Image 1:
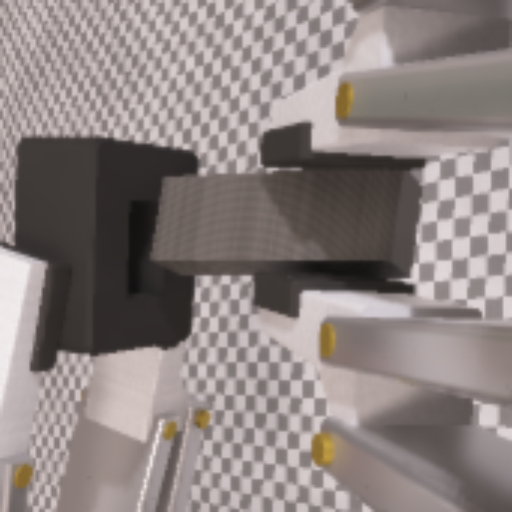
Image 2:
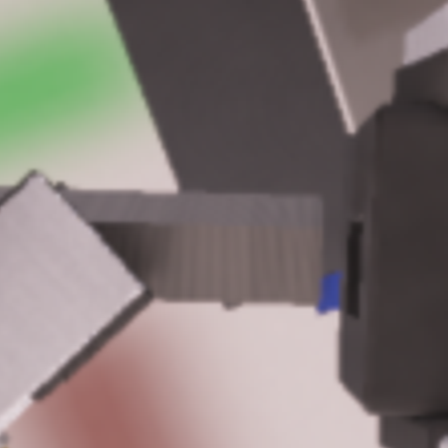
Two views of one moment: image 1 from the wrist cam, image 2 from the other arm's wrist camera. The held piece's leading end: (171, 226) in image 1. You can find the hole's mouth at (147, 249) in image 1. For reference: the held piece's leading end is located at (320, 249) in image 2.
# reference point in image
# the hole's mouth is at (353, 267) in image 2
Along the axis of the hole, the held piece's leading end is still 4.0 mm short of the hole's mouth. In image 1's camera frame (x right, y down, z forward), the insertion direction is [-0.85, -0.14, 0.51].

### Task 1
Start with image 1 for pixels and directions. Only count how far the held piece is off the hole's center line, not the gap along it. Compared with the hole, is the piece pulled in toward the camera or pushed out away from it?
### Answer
Pushed out
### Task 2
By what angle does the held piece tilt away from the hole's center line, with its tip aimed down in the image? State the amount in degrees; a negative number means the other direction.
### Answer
3
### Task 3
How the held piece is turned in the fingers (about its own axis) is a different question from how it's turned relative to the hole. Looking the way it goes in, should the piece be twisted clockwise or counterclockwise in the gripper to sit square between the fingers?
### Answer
It should be twisted counterclockwise in the gripper.
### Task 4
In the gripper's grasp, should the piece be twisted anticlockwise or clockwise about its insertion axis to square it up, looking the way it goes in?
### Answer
Anticlockwise
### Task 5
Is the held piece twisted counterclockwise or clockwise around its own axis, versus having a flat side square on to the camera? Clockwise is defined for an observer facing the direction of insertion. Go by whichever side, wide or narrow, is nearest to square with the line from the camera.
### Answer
Clockwise
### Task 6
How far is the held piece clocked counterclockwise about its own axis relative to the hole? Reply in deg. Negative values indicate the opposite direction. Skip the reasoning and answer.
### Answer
-17
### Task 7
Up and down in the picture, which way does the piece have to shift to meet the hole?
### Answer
Down
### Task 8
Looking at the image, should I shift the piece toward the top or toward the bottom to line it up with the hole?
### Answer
Shift it toward the bottom of the image.
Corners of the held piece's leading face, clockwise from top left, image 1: (164, 176), (192, 195), (179, 274), (150, 259)
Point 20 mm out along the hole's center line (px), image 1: (240, 256)
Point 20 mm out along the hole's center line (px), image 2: (197, 261)
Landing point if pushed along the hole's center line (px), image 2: (350, 250)
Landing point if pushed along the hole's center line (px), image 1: (154, 225)
